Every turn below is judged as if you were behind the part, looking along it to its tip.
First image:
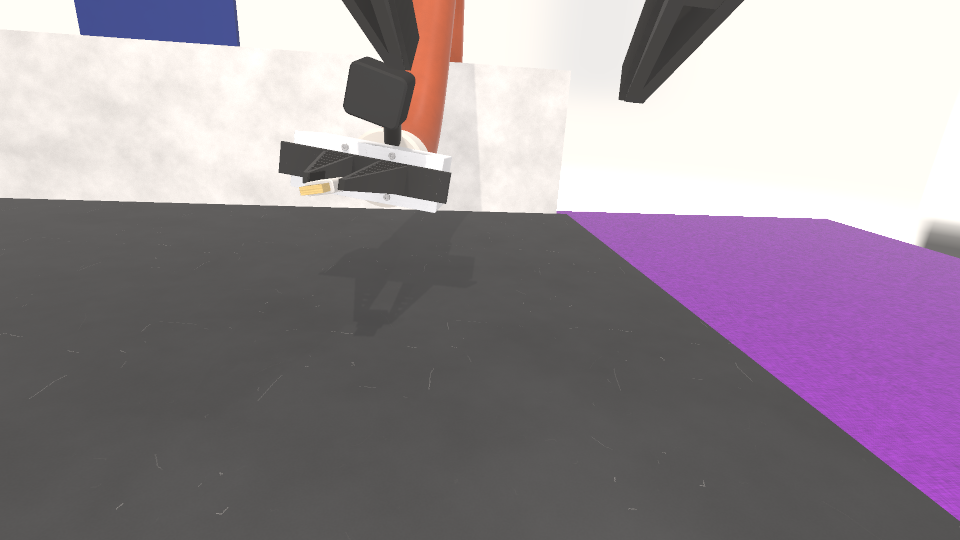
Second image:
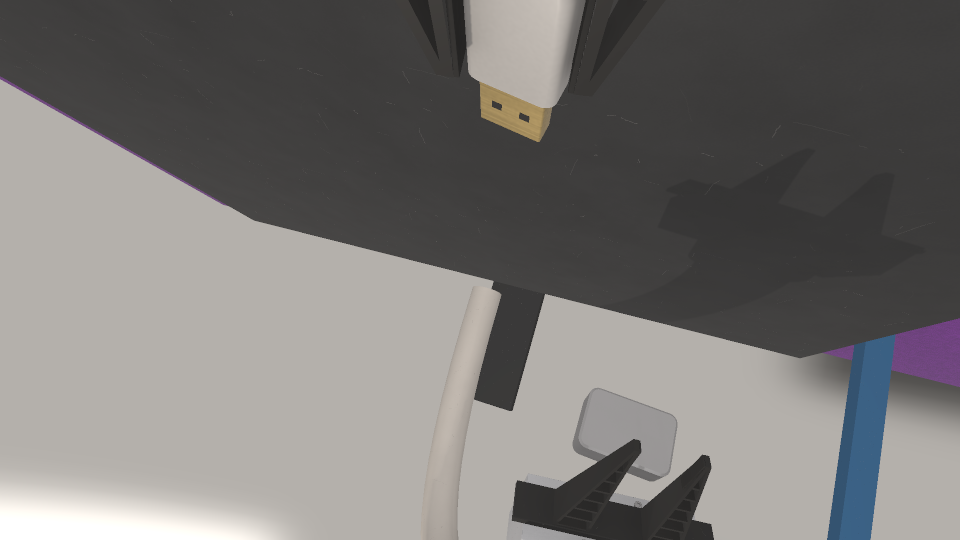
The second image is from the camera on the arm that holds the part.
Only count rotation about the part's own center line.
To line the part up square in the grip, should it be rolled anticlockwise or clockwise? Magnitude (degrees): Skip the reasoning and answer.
anticlockwise, 17°
